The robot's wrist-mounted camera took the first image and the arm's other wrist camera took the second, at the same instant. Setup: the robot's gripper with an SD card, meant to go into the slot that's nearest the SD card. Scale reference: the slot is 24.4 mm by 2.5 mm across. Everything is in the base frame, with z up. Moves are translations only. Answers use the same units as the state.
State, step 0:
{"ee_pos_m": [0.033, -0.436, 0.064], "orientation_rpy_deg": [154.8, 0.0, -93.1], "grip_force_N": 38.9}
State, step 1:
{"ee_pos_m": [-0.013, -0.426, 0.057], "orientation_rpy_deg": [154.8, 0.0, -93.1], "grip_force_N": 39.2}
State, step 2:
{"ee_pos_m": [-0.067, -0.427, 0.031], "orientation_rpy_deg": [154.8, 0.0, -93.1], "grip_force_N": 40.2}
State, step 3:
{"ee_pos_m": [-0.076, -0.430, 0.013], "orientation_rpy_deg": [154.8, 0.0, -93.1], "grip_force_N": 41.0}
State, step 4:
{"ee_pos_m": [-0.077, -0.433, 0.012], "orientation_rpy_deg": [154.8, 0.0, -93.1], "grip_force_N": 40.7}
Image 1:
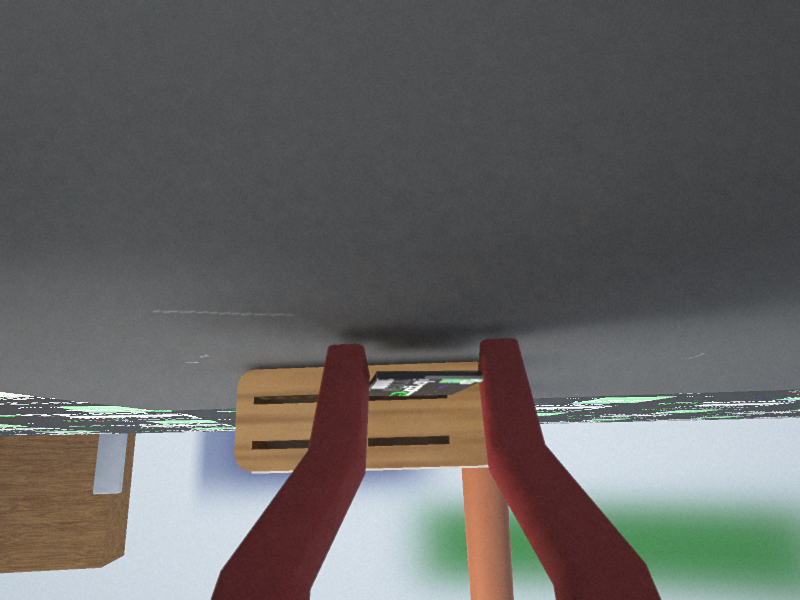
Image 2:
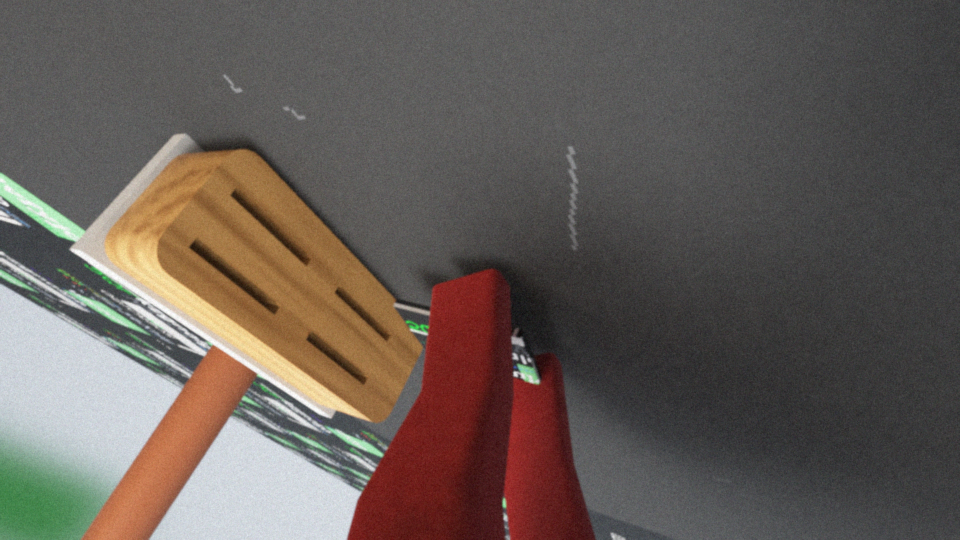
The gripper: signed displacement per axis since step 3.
[-0.001, -0.003, -0.001]
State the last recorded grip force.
40.7 N
